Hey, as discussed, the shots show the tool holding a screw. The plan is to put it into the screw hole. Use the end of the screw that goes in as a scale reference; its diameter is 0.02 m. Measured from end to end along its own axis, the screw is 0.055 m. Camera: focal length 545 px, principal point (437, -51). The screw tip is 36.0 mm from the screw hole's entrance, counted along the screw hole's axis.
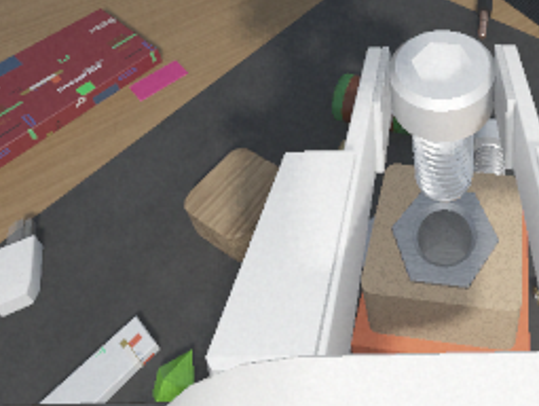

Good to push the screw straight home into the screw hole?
Yes. It's lined up and straight, so guide it straight in.
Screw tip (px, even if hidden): (444, 176)
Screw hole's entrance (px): (444, 232)
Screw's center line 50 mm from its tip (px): (442, 75)
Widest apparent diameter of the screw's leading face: 52 px
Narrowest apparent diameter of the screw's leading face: 47 px
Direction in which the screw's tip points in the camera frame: [0.02, 0.83, 0.56]
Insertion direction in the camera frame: [0.01, 0.83, 0.56]
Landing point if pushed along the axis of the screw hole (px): (444, 232)
